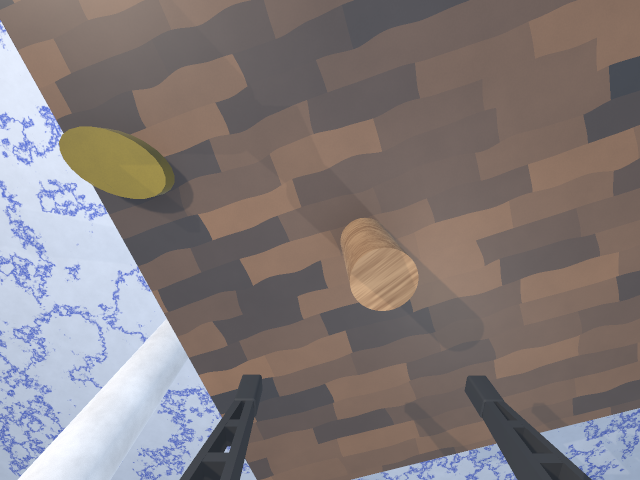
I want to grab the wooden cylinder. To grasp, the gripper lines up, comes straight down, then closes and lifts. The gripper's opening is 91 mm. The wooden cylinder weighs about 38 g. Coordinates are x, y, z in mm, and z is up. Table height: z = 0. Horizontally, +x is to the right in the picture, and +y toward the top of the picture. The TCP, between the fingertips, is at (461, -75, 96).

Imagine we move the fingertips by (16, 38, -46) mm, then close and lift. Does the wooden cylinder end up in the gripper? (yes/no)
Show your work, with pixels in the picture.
Open fingertips: (302, 265) and (464, 266)
Their height above the table: 50 mm
Way in: clear.
The fingers overlap it by 19 mm from their tips.
Width at the pads: 34 mm
Once gripped, the pads press on it head-on.
Weight: about 38 g
Center of mass: (372, 257), 1 mm horizontally from the middle of where it's gripped
The pads can hold that.
Answer: yes

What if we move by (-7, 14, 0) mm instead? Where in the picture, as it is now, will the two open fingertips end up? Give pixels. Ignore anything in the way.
(244, 355) and (453, 356)

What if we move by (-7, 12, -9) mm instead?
(248, 346) and (444, 347)
